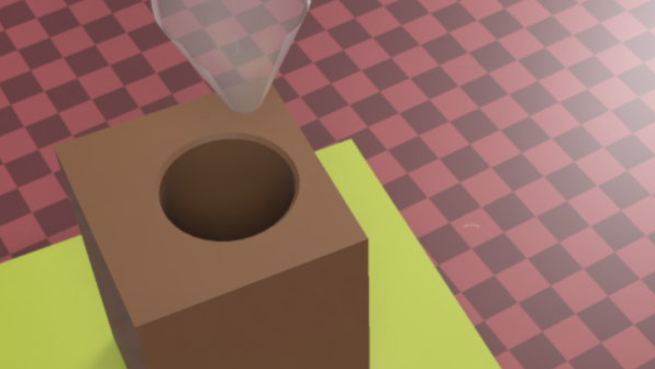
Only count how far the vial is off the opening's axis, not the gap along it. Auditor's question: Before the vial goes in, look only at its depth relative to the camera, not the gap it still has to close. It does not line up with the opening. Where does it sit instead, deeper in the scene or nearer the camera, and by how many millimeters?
Nearer the camera, 2 mm

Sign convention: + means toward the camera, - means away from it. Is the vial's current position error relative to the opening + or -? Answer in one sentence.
The error is +.

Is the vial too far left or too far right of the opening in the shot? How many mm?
Right, 6 mm
